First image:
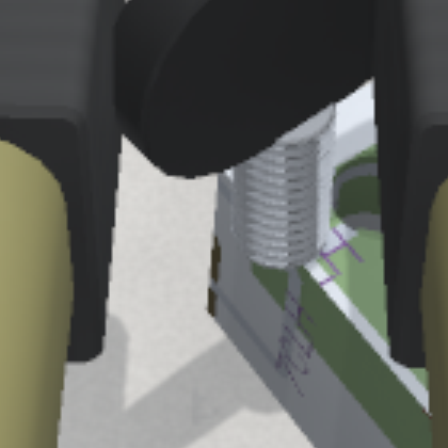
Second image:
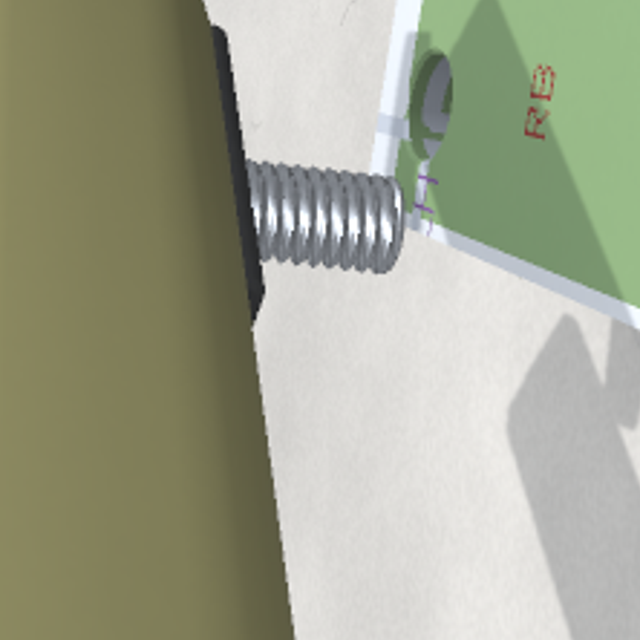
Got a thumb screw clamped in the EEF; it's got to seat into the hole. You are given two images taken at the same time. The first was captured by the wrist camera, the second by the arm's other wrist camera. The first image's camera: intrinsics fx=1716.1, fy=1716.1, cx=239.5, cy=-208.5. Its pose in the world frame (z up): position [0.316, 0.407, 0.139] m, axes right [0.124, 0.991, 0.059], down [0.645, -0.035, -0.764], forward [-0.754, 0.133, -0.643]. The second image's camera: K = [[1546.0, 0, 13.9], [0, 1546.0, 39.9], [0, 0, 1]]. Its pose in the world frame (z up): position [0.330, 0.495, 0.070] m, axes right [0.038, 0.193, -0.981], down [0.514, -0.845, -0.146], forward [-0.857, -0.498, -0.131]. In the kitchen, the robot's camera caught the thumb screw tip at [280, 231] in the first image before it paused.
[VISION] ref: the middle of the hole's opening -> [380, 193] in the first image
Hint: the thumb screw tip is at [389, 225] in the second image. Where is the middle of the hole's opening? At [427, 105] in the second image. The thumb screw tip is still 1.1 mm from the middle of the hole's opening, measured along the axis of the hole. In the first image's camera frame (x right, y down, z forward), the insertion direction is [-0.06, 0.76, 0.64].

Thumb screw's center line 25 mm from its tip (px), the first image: [287, 14]
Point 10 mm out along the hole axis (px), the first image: [394, 117]
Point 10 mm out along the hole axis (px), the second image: [304, 87]
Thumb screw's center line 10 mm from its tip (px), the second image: [264, 211]
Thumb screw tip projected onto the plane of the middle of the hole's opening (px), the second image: [402, 227]
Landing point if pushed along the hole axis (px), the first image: [279, 239]

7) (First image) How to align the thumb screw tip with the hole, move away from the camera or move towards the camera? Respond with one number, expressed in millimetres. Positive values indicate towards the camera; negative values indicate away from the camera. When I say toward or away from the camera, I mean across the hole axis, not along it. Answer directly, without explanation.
-6.2

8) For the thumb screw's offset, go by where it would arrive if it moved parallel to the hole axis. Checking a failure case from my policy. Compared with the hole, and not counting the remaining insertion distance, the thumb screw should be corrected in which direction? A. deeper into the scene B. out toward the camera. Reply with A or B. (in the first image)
A

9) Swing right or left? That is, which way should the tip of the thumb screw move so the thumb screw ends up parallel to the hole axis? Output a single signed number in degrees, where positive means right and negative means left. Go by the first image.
-3

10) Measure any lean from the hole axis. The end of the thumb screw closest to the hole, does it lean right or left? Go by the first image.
It leans right.

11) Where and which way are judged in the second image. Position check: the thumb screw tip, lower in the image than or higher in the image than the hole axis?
Lower
